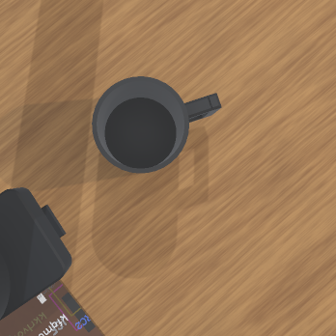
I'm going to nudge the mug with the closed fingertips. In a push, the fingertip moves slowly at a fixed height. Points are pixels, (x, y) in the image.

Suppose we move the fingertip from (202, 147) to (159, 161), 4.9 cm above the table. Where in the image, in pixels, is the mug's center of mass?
(147, 127)

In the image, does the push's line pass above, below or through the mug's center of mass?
Below it

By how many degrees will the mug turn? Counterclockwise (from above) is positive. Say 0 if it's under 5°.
-22
